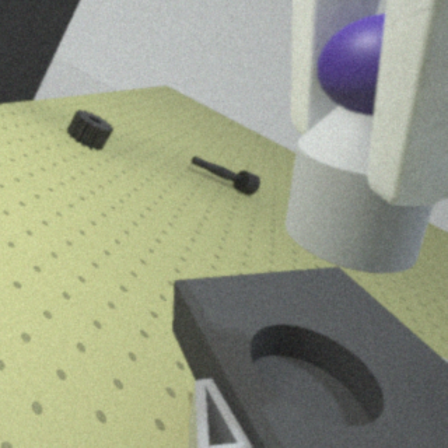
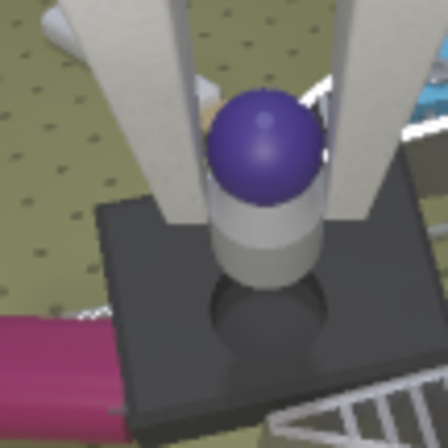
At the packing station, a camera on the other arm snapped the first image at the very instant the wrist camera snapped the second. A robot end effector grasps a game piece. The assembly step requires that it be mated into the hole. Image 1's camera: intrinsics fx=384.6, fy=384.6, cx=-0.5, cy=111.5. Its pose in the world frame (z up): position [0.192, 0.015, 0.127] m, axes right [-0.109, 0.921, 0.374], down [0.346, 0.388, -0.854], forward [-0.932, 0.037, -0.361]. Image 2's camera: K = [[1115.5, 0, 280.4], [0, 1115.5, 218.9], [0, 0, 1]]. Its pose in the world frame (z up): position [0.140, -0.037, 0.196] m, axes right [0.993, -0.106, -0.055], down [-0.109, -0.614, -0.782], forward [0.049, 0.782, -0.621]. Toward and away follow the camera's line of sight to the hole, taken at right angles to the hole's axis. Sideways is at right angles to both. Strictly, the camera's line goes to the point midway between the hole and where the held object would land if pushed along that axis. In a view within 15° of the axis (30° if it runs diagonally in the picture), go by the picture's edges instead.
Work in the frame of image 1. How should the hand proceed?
It's lined up and straight, so push it straight in.
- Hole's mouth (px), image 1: (311,369)
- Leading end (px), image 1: (345,240)
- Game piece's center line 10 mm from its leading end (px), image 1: (359,175)
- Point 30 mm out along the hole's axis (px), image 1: (345,207)
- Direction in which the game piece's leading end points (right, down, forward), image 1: [0.12, 0.94, 0.33]
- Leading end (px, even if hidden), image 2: (267,237)
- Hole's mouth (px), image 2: (268,307)
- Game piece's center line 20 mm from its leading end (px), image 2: (265,166)
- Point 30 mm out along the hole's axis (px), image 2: (266,227)
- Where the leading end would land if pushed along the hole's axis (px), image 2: (268,302)
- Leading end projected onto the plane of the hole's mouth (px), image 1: (317,369)
